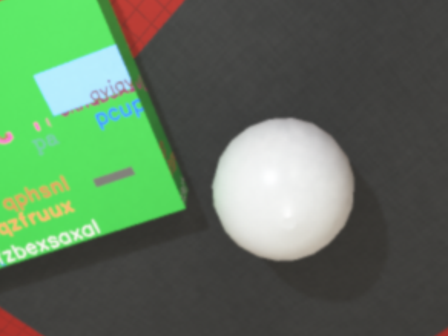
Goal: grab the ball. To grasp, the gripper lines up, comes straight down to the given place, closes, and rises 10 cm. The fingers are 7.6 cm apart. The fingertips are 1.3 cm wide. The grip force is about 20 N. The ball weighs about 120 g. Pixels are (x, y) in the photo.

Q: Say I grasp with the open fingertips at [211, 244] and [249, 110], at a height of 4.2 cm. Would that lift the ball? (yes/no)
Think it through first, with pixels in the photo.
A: Way in: clear.
The fingers overlap it by 2.3 cm from their tips.
They meet a corner or a slope.
That's too steep for friction to hold.
Answer: no
